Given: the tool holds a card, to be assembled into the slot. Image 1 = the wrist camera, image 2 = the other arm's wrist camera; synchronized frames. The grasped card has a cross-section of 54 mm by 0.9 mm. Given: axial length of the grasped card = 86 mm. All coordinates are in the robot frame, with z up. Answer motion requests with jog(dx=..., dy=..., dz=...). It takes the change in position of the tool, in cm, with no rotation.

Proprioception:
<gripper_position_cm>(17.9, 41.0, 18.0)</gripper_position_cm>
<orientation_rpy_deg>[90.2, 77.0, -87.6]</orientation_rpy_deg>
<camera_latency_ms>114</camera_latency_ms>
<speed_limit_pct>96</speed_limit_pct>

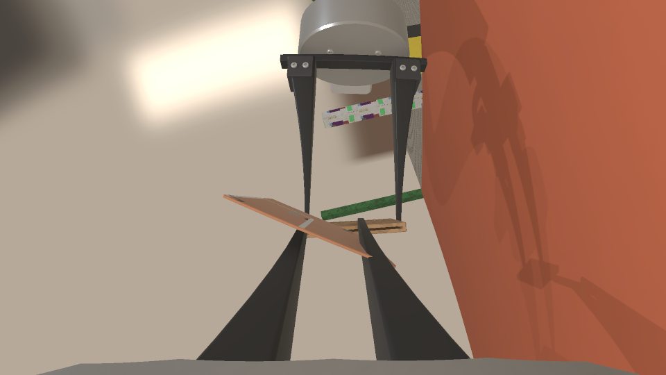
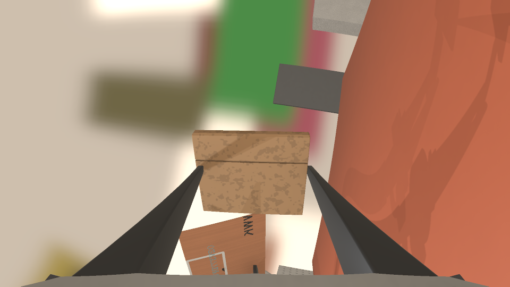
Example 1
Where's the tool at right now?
(17.9, 41.0, 18.0)
